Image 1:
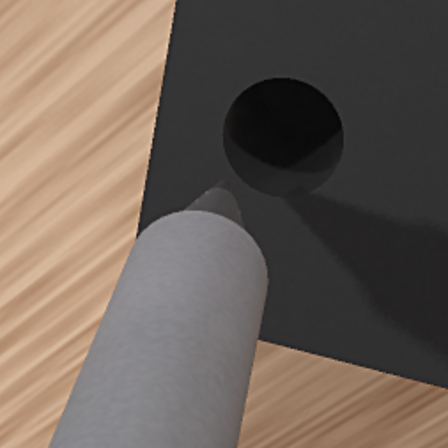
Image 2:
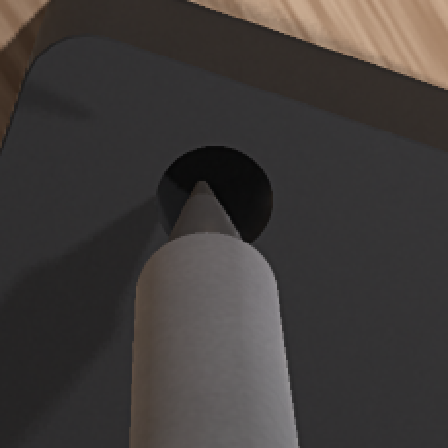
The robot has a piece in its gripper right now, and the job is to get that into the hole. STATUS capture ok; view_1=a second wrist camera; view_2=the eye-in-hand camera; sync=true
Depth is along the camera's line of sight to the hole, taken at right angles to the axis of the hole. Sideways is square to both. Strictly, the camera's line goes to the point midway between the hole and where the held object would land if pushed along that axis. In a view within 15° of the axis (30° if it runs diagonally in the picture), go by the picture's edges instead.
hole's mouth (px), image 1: x=282, y=138
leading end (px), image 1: x=224, y=185
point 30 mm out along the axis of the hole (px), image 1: x=241, y=231
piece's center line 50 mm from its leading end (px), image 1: x=164, y=386
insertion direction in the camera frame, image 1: [0.20, -0.53, 0.83]
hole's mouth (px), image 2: x=214, y=201
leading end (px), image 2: x=201, y=186
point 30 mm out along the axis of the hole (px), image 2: x=224, y=301
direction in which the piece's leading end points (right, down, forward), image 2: [-0.01, -0.33, 0.95]
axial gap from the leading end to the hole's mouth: 9.8 mm
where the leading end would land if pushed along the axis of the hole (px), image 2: x=199, y=158
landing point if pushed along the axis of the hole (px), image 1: x=239, y=157
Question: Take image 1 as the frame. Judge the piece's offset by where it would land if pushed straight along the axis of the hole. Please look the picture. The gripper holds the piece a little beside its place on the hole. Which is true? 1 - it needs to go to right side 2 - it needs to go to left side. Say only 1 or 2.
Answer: 1
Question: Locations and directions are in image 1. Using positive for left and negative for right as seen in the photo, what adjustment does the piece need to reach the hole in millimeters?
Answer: -3.8 mm
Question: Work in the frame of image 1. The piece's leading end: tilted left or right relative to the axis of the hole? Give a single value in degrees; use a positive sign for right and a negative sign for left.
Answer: -4
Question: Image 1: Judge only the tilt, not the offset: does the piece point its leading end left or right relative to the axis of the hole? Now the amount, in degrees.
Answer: left, 4°
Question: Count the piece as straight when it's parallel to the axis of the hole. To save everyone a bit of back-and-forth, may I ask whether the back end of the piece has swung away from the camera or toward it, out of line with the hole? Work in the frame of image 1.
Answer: Toward
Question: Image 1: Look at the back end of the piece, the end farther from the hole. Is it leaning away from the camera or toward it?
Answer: Toward it
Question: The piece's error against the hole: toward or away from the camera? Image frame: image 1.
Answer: Away
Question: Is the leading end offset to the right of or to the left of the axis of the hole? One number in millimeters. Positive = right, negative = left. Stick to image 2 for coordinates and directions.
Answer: -1.4
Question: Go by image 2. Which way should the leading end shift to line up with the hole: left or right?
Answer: right
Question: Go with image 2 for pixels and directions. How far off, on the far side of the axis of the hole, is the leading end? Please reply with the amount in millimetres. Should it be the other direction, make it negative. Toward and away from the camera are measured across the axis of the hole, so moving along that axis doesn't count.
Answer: -5.9
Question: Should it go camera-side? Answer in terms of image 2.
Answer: No.
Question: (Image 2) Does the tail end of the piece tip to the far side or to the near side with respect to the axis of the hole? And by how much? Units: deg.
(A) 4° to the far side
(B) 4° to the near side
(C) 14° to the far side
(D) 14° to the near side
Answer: A
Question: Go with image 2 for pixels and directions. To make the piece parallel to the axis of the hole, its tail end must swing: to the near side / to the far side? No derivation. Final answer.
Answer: near side
